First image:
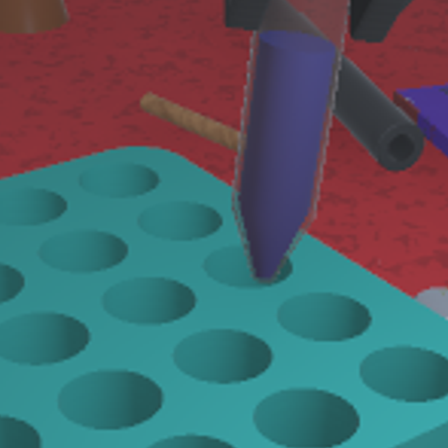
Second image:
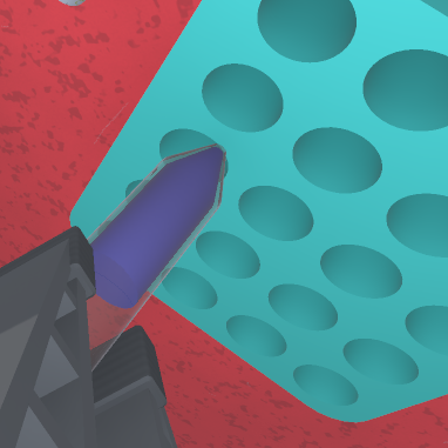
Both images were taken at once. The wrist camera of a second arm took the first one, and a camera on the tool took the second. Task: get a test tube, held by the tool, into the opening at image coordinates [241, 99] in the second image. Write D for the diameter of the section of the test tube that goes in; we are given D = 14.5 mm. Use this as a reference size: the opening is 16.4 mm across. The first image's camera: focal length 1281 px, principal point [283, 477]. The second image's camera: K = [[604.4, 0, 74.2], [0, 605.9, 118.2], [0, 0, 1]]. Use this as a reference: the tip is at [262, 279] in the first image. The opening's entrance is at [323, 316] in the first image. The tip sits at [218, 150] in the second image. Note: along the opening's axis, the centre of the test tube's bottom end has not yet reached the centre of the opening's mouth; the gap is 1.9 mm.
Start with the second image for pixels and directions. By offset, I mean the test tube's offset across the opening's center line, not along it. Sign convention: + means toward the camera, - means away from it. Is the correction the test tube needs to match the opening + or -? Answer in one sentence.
The correction is +.

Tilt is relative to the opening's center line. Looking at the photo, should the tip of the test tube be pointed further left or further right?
It should be pointed further left.

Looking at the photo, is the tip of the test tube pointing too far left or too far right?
It's pointing too far right.

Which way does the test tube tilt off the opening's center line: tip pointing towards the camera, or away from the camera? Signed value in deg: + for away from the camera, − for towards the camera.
+0.5
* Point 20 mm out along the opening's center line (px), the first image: [331, 210]
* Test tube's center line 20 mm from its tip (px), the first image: [278, 170]
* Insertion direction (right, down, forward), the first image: [-0.04, 0.79, 0.62]
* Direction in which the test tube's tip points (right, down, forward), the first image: [-0.14, 0.84, 0.53]
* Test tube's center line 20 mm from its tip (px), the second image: [170, 206]
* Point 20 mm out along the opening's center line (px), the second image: [206, 161]
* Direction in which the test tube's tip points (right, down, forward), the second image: [0.61, -0.50, 0.62]
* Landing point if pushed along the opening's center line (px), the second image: [221, 145]
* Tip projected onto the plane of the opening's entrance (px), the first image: [262, 288]
